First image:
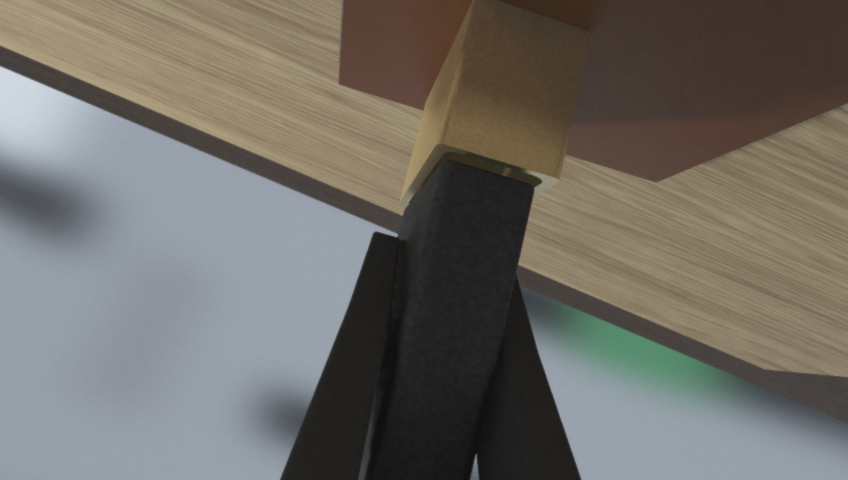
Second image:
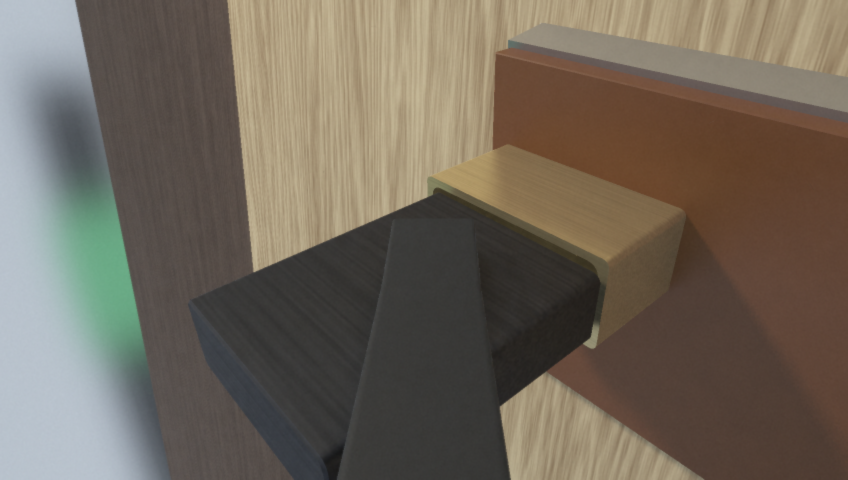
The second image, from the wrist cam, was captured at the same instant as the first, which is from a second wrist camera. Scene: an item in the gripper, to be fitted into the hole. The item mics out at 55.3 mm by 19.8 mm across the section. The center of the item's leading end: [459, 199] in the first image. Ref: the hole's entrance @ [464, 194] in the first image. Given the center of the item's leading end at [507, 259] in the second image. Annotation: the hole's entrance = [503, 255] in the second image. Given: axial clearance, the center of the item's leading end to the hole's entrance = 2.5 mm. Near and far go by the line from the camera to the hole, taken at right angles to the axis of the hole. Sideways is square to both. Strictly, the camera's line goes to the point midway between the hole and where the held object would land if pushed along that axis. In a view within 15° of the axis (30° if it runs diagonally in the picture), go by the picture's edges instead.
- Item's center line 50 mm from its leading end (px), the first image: [408, 405]
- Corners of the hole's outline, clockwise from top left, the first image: [446, 149], [547, 179], [475, 224], [406, 205]
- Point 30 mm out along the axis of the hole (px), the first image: [435, 311]
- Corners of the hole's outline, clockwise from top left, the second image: [432, 184], [599, 266], [588, 339], [434, 247]
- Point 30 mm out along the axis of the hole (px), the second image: [418, 303]
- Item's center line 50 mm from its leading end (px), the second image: [347, 349]
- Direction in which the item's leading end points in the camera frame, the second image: [0.76, -0.37, 0.54]
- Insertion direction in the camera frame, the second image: [0.76, -0.37, 0.54]
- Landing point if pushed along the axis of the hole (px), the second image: [513, 255]
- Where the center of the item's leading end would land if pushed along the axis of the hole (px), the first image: [461, 189]
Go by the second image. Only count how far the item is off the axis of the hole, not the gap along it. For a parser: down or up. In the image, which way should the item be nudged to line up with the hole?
up
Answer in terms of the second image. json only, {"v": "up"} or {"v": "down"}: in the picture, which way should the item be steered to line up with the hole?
{"v": "up"}
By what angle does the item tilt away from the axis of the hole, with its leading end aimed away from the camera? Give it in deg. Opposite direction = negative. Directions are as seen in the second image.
0
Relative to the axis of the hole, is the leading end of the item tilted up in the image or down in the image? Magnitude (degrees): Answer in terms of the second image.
0 degrees
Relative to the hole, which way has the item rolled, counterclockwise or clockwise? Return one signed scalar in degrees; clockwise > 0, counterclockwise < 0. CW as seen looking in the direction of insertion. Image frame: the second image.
1
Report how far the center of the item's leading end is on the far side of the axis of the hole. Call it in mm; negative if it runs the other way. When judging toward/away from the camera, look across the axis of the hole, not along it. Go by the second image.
-3.6
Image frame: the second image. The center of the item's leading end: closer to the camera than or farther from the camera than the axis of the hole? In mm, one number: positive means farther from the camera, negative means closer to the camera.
-3.6
